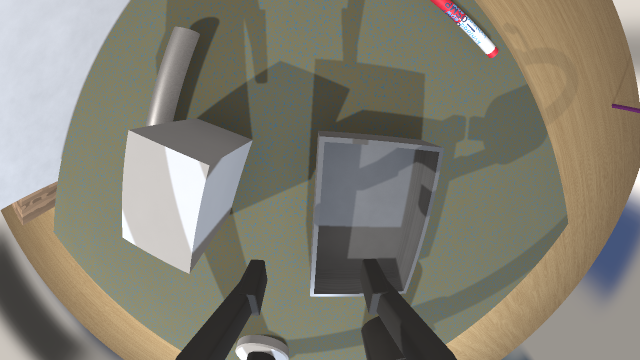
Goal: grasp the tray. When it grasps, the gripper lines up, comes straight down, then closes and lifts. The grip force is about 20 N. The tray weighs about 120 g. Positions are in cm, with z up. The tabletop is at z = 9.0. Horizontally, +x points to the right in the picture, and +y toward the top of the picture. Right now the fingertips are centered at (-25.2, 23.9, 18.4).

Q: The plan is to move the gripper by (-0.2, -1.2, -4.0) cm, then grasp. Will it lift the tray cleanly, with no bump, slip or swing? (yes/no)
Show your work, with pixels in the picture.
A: Open fingertips: (272, 252) and (348, 251)
Their height above the table: 5.4 cm
Way in: clear.
Between the pads: nothing. They close 0.8 cm short of it.
Answer: no
